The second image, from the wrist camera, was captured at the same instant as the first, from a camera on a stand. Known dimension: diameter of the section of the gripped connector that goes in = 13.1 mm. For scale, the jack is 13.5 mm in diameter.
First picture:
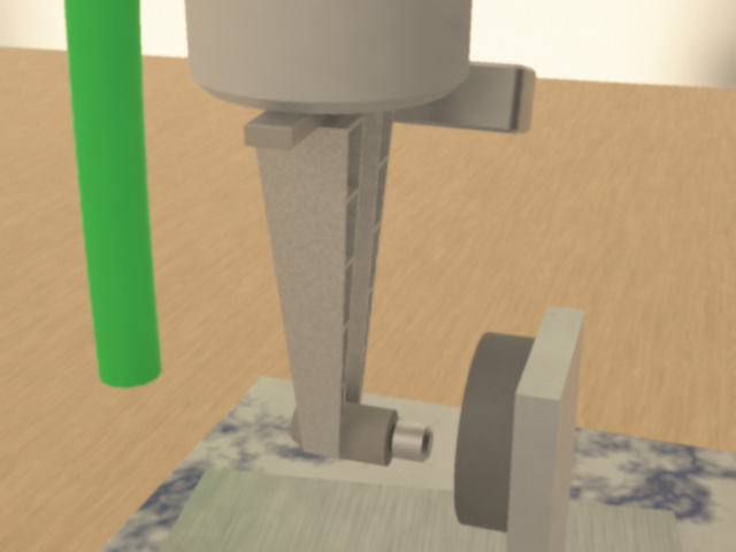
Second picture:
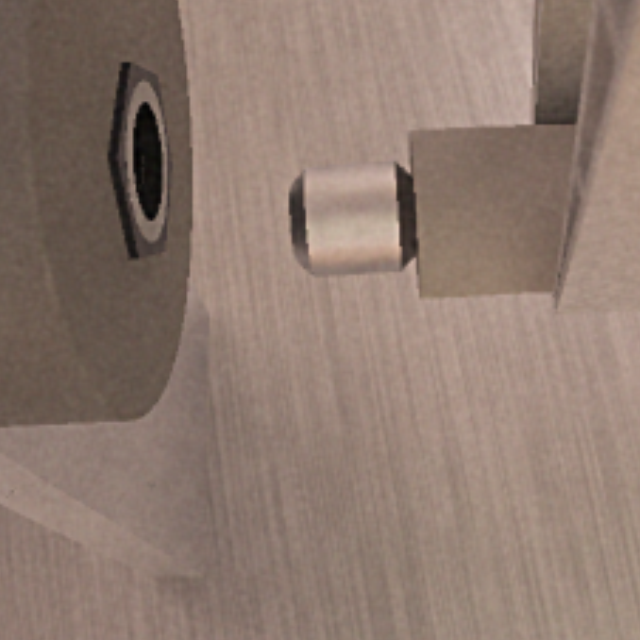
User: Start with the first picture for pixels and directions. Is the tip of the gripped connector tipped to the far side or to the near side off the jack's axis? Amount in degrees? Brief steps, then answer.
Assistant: Tip at [430, 444]
30 mm back along its center line: [347, 430]
If it were straight, that would be at [348, 431]
The difference has a component of 0.9 px to the near side
At about 0.8 px/mm, that's 0.9 / 0.8 = 1.1 mm
Its rear end leans asin(1.1 / 30) = 2° that way, so its tip points to the far side
=> Far side, 2°
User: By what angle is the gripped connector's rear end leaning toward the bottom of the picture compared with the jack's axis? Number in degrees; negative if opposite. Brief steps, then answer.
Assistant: Tip at [430, 444]
30 mm back along its center line: [347, 430]
If it were straight, that would be at [348, 431]
The difference has a component of 0.2 px toward the top of the picture
At about 2.87 px/mm, that's 0.2 / 2.87 = 0.1 mm
Its rear end leans asin(0.1 / 30) = 0° that way
=> 0
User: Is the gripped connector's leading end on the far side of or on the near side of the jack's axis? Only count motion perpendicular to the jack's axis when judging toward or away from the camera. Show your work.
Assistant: The first picture: tip at [430, 444], jack at [473, 431]
The second picture: tip at [294, 223], jack at [148, 161]
Let g be the gap along the axis, d the offset away from the first picture's camera, and s the offset downward in the first picture
s ≈ 6.4 mm
In the first picture it looks 13.8 mm out along the axis: 0.99 g - 0.16 d = 13.8
In the second picture it looks 8.5 mm across the axis (down is positive): 1.0 d + 0.02 s = 8.5
Solving: g = 15.3 mm, d = 8.4 mm
=> Far side
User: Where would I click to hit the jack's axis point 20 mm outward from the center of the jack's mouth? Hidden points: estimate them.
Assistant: [415, 422]
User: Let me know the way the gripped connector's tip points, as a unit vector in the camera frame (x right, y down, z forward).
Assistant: [0.96, 0.12, -0.25]
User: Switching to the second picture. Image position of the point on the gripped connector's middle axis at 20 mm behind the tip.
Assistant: [466, 211]
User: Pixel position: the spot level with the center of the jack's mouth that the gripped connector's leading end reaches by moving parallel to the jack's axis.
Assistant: [165, 231]
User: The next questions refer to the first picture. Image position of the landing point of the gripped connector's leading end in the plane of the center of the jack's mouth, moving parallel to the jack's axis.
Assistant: [474, 451]
